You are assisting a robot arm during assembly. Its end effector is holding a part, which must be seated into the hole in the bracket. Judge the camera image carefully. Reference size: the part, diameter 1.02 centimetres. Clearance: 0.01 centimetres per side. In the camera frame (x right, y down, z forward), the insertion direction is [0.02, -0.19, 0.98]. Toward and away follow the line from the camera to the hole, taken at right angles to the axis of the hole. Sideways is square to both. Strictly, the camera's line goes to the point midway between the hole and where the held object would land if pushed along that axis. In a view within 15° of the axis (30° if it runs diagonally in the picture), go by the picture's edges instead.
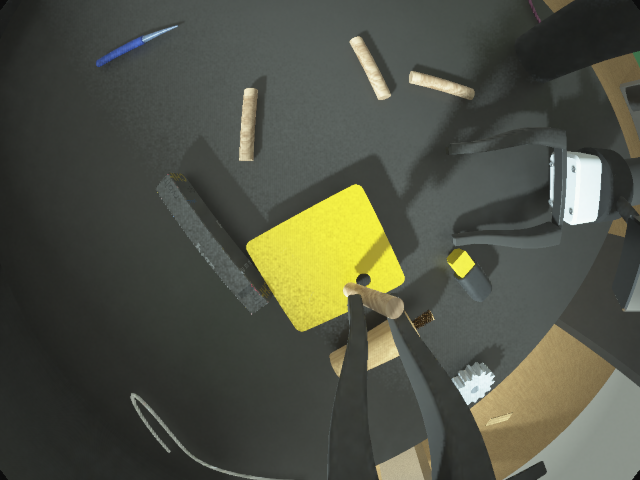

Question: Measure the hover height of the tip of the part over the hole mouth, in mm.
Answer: 7.9

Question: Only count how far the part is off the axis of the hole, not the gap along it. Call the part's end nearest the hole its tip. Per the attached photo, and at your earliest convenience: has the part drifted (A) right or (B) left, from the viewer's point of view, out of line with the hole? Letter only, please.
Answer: B

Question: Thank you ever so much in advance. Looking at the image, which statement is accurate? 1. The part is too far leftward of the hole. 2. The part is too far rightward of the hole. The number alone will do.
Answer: 1

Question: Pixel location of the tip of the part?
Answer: (350, 289)

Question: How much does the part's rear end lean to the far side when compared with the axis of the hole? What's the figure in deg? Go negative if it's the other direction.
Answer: -6

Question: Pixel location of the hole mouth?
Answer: (363, 280)

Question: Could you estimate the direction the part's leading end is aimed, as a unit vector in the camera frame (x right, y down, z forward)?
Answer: [-0.26, 0.03, 0.96]

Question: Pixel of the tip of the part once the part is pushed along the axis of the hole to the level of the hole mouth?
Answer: (349, 285)

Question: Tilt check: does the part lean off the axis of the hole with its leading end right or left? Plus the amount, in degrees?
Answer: 20° left

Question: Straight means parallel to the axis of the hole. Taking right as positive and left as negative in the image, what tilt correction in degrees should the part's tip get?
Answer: 20°

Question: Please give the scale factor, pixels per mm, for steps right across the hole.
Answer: 1.5

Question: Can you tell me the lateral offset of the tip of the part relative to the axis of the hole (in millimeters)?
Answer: 10.3

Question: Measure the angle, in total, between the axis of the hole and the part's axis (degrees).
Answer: 21
